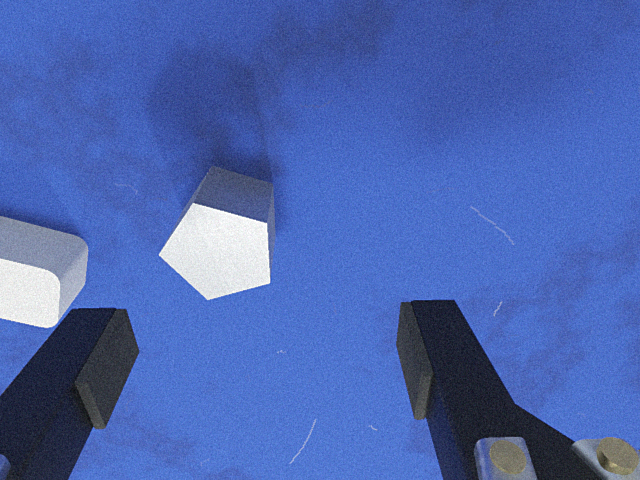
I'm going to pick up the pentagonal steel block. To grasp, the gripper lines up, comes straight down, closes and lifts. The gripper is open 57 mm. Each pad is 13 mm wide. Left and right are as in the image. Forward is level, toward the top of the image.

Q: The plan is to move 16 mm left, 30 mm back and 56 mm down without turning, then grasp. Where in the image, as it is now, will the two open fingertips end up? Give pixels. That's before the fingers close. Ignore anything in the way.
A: (161, 284) and (319, 280)

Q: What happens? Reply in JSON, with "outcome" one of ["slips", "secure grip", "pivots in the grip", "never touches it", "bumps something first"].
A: {"outcome": "slips"}
